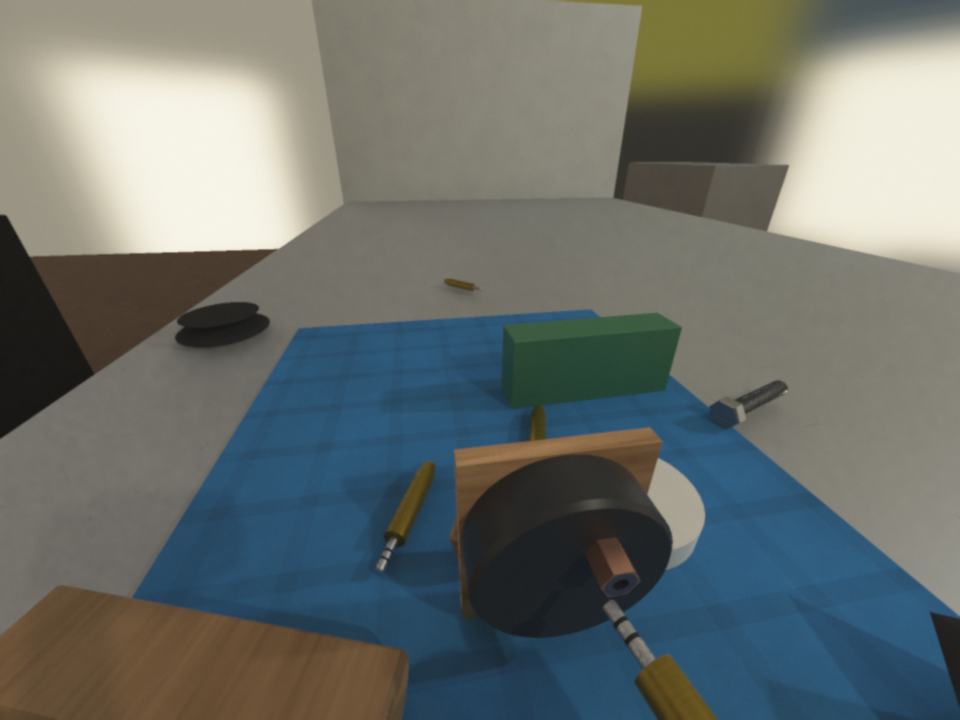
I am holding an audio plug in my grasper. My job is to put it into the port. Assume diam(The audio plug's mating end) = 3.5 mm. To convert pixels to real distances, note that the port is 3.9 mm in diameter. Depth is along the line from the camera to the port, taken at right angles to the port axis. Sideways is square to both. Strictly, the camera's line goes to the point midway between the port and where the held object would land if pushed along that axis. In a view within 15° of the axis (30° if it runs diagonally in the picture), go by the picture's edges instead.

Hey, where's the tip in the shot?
x=607, y=603

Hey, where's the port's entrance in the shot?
x=620, y=584

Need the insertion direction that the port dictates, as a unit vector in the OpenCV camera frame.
[-0.17, -0.47, 0.87]

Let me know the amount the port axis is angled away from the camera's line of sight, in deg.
64

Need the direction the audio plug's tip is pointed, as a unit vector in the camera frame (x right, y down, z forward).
[-0.38, -0.42, 0.82]

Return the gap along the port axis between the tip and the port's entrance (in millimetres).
2

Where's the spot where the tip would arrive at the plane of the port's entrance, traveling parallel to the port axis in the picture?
x=604, y=596

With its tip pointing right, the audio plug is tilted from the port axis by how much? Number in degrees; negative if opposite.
-12

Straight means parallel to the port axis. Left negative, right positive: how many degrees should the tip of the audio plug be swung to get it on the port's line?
12°

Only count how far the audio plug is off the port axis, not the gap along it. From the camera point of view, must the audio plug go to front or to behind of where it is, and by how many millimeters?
To front, 2 mm

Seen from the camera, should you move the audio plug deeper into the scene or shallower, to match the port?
Shallower

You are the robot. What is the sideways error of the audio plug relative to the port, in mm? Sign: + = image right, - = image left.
-5 mm

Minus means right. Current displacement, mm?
5 mm

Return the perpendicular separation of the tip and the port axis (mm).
5
